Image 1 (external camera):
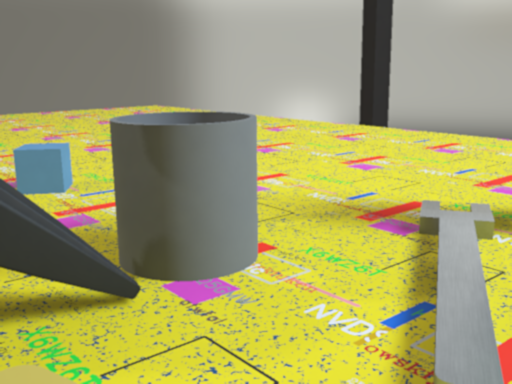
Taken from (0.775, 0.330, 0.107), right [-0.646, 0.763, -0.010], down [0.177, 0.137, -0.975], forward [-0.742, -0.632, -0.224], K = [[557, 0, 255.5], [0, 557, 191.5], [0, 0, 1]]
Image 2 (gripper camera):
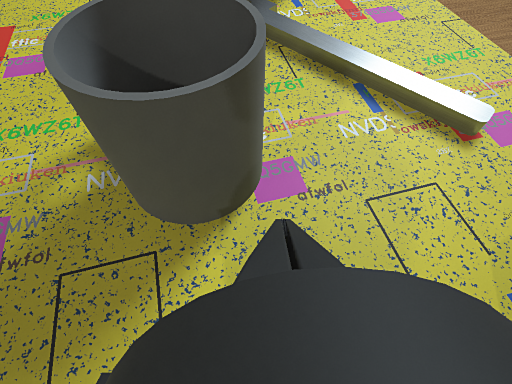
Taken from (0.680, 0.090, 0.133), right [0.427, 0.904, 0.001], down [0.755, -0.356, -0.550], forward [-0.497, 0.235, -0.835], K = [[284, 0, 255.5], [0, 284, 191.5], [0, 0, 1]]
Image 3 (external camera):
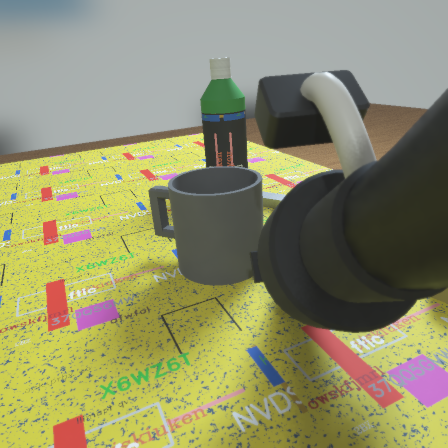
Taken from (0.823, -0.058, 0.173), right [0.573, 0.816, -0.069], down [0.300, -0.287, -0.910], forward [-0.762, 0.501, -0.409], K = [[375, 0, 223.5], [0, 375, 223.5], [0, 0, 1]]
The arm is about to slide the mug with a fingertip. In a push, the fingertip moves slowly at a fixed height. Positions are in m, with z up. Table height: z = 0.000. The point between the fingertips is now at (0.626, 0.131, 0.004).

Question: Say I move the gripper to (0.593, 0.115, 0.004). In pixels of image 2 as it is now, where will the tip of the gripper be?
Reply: (229, 185)

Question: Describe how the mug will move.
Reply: It slides along with almost no turn.
